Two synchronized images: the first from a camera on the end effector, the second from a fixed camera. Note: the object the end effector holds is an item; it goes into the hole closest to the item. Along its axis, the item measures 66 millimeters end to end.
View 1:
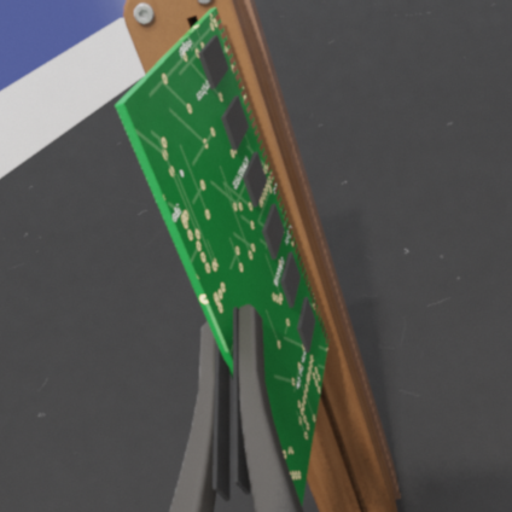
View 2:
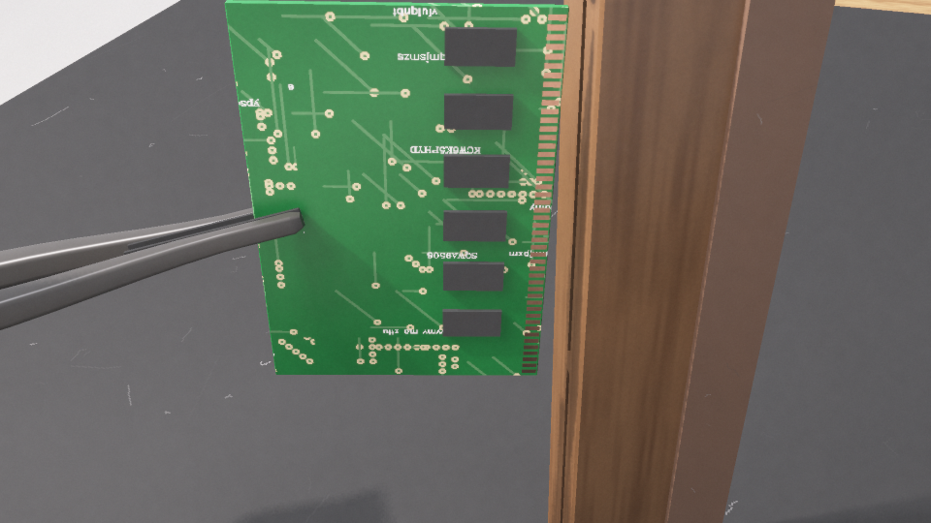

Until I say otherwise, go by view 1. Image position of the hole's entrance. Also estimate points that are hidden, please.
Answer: [253, 193]

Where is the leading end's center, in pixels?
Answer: [276, 193]

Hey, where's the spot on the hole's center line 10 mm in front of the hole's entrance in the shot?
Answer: [253, 210]

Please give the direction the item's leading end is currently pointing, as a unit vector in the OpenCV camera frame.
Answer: [0.18, -0.55, 0.82]

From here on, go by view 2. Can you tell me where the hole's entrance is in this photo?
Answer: [575, 200]

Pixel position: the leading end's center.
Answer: [550, 214]

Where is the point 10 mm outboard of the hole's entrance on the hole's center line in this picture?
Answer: [534, 206]

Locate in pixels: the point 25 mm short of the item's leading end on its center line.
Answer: [439, 214]

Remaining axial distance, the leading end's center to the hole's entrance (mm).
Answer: 7.9 mm

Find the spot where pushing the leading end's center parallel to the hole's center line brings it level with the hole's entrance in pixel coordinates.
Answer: [584, 210]

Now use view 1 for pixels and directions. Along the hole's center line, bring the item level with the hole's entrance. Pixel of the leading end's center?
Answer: [276, 180]

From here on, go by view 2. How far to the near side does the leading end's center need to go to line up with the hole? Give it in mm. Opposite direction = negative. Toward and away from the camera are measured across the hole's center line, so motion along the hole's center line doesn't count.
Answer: -6.8

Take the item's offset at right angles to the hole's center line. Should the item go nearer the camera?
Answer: No

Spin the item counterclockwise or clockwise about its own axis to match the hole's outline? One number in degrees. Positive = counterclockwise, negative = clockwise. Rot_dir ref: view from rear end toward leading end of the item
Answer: -1

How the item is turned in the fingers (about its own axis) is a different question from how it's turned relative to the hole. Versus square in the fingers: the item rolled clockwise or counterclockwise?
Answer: Clockwise

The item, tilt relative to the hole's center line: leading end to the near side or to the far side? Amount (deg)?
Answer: 6° to the near side

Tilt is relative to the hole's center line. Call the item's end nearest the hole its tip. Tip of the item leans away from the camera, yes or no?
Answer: No

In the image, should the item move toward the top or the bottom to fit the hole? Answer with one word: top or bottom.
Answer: top

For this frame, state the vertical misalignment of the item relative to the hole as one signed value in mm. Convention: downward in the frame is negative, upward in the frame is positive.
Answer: -2.4 mm

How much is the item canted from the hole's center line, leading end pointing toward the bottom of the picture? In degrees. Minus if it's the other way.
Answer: +8

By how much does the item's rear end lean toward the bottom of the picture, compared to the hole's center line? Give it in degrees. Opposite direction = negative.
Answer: -8
